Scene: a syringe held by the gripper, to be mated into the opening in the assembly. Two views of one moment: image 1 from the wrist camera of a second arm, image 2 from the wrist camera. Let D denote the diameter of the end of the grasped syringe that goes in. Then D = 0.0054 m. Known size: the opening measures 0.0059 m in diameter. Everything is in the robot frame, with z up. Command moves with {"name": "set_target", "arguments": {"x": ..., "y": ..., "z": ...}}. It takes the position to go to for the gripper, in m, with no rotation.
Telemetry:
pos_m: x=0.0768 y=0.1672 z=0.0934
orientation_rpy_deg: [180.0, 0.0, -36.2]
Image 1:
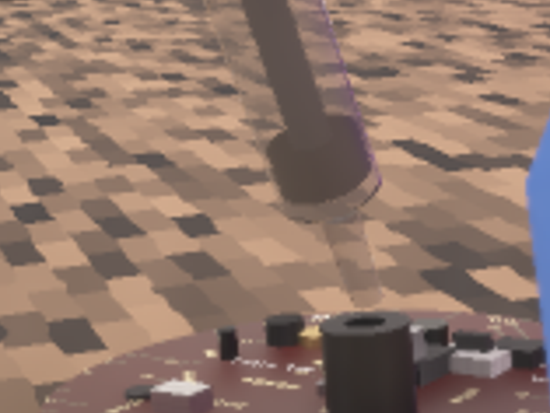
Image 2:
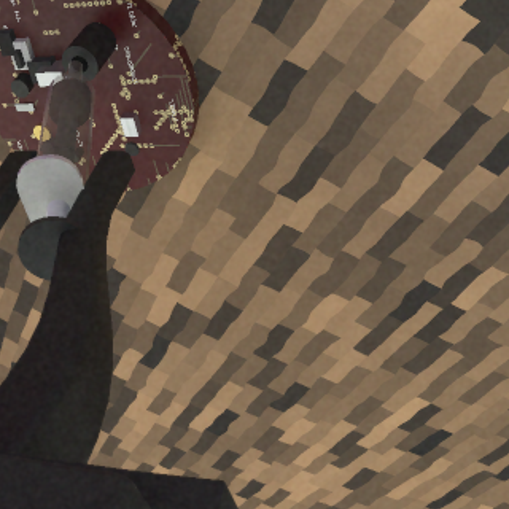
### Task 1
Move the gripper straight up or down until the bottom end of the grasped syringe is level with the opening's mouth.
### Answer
{"name": "set_target", "arguments": {"x": 0.0768, "y": 0.1672, "z": 0.0899}}

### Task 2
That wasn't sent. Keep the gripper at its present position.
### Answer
{"name": "set_target", "arguments": {"x": 0.0768, "y": 0.1672, "z": 0.0934}}

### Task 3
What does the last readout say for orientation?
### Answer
[180.0, 0.0, -36.2]
